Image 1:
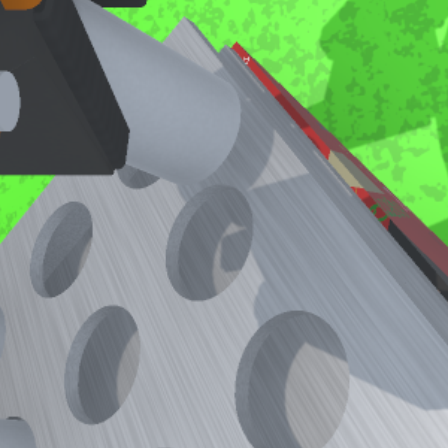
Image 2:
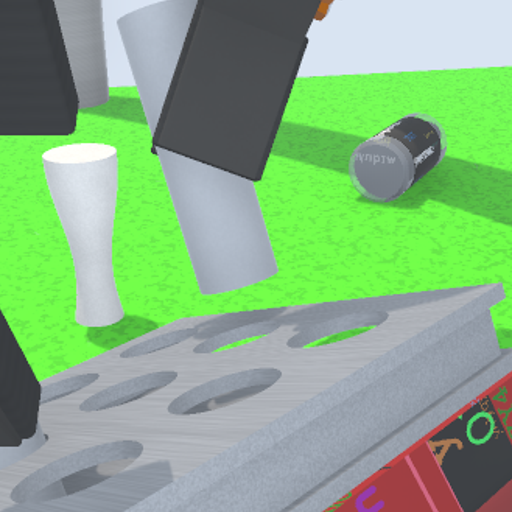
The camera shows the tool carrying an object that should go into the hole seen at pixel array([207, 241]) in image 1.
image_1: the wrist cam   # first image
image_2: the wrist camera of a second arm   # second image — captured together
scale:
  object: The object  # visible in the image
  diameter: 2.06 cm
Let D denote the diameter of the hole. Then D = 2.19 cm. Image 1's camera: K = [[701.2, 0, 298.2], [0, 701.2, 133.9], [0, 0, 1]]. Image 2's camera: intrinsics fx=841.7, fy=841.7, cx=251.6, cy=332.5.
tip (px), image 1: (197, 130)
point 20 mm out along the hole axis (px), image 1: (122, 209)
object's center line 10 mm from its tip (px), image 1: (156, 110)
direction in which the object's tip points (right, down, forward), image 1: [0.59, 0.34, 0.73]
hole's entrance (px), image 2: (237, 336)
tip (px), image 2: (239, 281)
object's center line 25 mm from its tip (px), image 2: (210, 185)
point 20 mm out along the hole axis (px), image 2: (211, 256)
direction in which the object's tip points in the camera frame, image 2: [0.28, 0.93, 0.22]
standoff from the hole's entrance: 10.1 mm
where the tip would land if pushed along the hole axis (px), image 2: (251, 318)
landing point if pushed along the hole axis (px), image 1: (234, 150)
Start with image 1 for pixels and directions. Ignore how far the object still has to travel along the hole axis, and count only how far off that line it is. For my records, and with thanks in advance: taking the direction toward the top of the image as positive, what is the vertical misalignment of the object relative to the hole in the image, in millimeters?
+17.4 mm
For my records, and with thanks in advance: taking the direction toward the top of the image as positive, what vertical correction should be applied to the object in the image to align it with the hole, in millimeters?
-17.4 mm
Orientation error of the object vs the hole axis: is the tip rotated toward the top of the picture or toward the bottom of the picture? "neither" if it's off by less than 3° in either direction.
neither
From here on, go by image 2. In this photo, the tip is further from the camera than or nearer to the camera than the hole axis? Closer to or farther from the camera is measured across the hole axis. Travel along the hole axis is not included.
further
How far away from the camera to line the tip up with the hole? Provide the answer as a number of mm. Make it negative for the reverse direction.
-17.2
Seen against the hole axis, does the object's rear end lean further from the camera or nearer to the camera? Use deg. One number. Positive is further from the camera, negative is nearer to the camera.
-1.8
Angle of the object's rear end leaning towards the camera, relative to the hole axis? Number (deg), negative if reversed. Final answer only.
1.8
